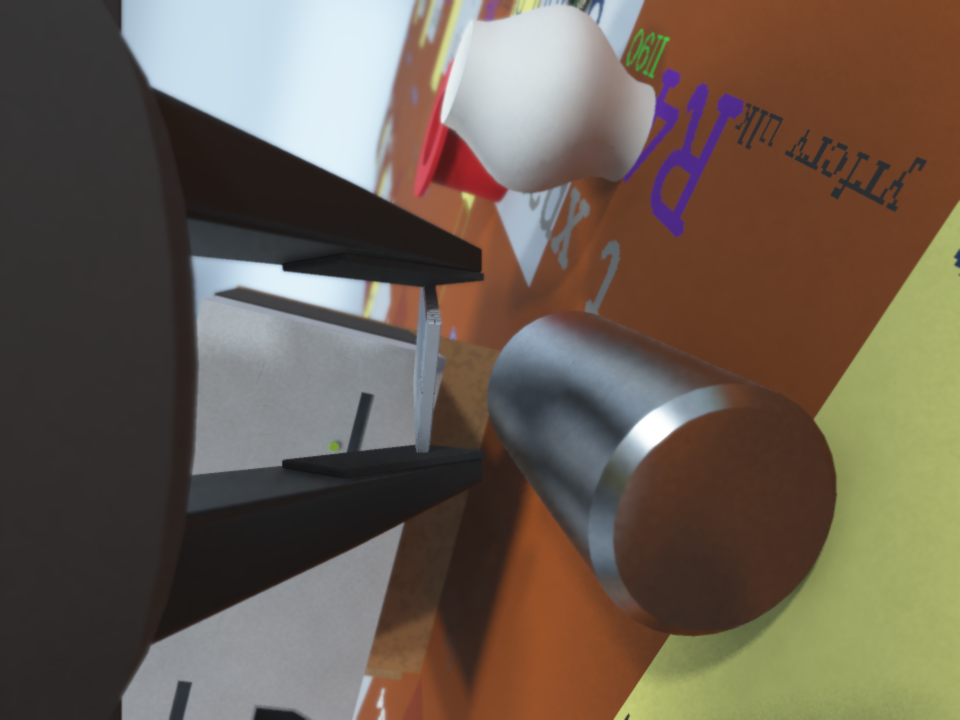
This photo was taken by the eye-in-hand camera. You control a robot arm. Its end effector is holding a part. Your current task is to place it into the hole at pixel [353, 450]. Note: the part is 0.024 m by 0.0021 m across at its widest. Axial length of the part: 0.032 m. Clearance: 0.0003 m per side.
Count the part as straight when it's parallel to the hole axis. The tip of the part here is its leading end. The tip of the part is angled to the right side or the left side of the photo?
It is angled to the right side.
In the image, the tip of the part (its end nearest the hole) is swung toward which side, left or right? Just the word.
right
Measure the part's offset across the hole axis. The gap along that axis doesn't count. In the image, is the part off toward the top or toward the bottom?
Top
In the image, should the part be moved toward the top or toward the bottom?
Bottom
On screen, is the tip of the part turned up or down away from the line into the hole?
up
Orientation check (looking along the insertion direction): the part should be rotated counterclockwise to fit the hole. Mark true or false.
False
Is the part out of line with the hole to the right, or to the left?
right
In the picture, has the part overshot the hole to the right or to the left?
It has overshot to the right.
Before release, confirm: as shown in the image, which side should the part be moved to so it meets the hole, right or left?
Left
